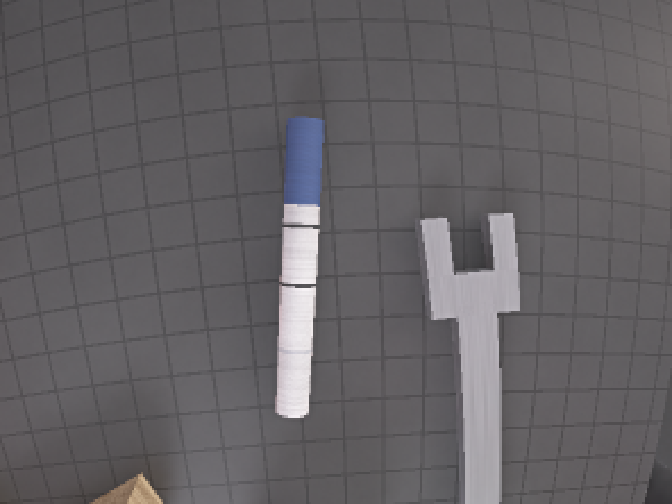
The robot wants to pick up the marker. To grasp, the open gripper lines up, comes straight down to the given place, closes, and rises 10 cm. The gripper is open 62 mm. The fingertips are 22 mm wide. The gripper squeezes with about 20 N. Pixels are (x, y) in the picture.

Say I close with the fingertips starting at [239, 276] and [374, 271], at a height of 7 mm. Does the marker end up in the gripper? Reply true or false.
true
